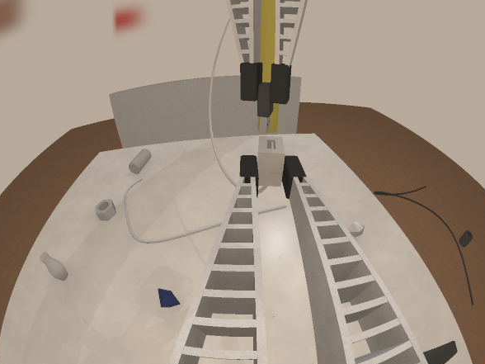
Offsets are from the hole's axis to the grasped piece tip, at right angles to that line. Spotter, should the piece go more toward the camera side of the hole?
Yes
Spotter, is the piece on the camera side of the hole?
No
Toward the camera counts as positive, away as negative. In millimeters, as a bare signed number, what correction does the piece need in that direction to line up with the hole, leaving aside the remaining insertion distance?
13.3
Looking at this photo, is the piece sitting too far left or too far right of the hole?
It's sitting too far left.
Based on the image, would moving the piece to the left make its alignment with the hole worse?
Yes
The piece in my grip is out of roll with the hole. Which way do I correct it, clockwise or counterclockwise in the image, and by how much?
Counterclockwise, by 12°.
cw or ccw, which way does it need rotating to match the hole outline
ccw
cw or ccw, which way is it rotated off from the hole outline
cw
